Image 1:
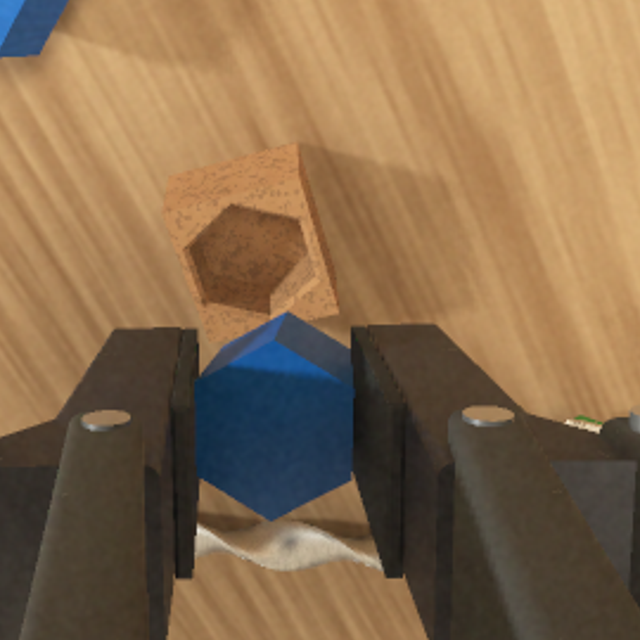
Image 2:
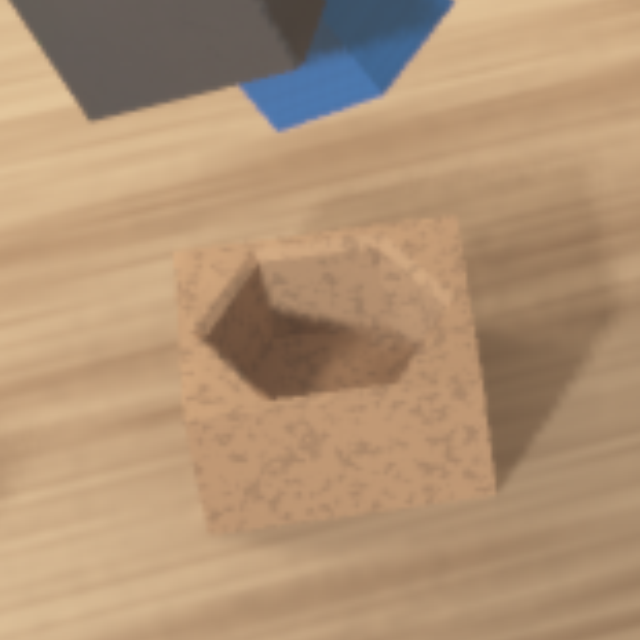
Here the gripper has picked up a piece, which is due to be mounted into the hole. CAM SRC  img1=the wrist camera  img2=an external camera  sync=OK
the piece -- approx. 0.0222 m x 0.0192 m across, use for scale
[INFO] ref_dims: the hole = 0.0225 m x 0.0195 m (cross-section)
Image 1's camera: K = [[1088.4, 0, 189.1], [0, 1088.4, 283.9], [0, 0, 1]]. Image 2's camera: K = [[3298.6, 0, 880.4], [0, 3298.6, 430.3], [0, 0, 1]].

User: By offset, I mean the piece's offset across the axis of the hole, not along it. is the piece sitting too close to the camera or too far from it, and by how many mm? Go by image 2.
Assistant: too far from the camera, 3.8 mm

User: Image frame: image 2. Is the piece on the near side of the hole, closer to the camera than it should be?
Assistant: No

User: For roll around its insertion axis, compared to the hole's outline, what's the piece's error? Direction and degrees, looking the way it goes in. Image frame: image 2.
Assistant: Clockwise 16°

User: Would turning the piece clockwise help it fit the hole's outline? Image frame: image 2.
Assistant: No.

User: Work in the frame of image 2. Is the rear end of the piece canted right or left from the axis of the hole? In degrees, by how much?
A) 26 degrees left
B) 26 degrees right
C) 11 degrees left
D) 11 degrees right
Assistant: A

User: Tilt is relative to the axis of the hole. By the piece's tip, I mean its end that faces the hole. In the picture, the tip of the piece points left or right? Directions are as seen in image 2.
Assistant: right
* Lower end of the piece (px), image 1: (286, 384)
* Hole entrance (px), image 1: (252, 264)
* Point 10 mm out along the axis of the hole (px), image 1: (251, 294)
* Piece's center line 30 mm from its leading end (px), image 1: (273, 426)
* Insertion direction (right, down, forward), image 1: [0.06, -0.51, 0.86]
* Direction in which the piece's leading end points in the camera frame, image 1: [0.14, -0.08, 0.99]
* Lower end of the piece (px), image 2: (349, 40)
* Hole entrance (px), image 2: (324, 314)
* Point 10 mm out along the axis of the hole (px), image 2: (310, 233)
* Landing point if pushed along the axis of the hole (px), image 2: (385, 278)
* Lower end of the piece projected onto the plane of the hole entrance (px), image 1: (284, 288)

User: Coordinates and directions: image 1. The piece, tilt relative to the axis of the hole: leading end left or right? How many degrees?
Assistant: Right, 4 degrees

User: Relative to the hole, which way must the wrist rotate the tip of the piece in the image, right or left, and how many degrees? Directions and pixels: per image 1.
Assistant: Left, 4 degrees

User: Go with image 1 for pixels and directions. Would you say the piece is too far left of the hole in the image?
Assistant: No

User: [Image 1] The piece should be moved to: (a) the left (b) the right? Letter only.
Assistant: a
